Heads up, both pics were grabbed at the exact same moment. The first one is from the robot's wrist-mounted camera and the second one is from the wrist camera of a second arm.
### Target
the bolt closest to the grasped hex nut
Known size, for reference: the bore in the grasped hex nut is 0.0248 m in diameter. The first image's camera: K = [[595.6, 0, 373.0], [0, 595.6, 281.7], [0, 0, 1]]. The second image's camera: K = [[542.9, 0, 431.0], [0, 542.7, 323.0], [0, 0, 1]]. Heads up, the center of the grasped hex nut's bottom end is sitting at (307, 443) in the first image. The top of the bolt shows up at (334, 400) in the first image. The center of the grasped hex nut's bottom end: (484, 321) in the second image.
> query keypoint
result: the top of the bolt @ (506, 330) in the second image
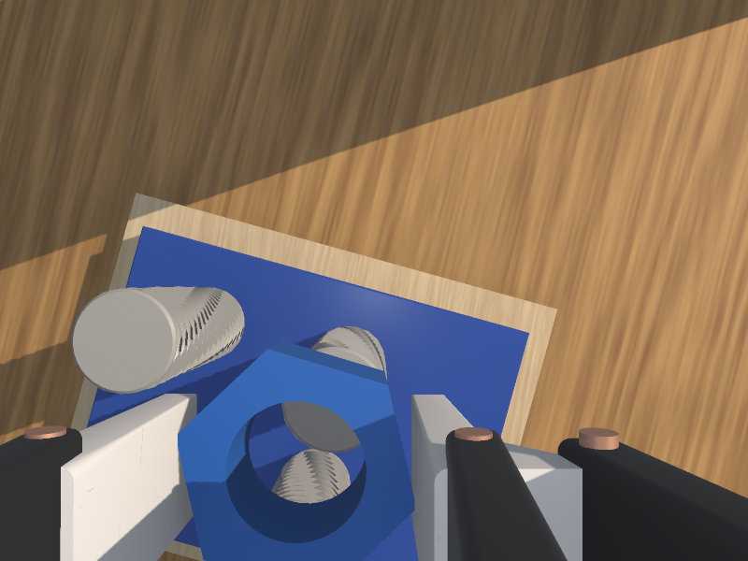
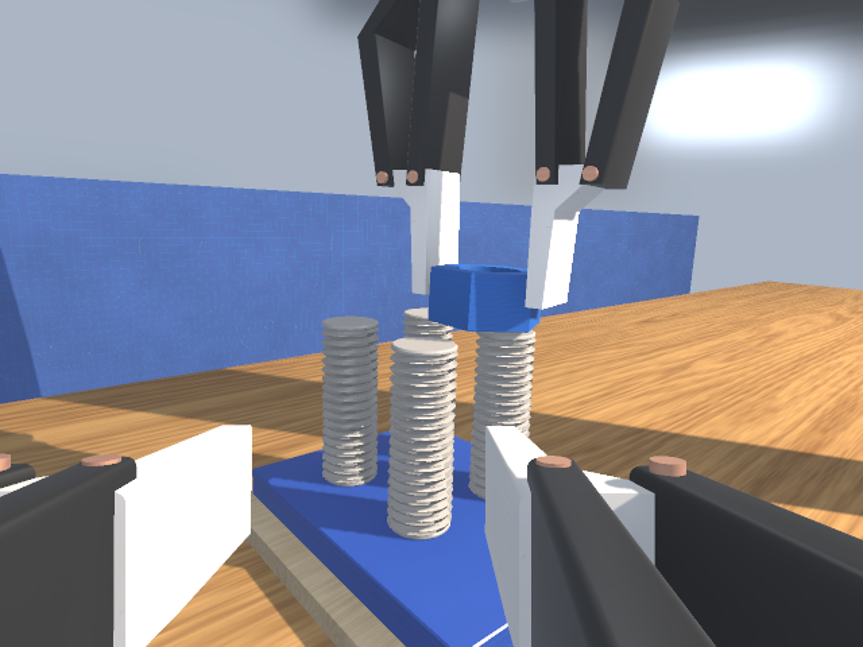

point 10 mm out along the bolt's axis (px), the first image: (330, 409)
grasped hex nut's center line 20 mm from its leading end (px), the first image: (296, 471)
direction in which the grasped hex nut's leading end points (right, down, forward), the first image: [-0.01, 0.03, 1.00]
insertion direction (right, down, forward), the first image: [0.01, 0.01, 1.00]
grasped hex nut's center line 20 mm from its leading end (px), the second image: (488, 270)
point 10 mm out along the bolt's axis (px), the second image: (507, 305)
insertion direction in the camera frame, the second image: [-0.03, 0.98, 0.19]
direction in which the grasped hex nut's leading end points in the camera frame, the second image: [-0.06, 0.98, 0.18]
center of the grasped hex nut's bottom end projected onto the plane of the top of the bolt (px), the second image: (484, 331)
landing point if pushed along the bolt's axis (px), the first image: (309, 439)
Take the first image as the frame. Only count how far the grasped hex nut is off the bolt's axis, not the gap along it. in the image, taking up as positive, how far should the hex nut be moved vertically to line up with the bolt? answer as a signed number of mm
+8.4 mm
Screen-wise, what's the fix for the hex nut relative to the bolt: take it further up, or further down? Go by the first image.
Take it further up on the screen.
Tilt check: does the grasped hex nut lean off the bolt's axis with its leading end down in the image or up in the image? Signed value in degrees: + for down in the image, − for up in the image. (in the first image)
+1.2
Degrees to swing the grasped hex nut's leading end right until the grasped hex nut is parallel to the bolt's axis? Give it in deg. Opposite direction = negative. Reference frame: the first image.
+0.9
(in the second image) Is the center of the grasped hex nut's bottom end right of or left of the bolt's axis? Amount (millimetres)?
left, 8.5 mm
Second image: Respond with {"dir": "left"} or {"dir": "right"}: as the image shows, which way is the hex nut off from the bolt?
{"dir": "left"}
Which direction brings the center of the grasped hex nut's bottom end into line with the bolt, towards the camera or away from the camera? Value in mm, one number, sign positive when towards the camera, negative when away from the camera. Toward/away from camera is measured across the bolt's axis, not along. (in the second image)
-5.1
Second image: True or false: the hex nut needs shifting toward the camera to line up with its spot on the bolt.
False
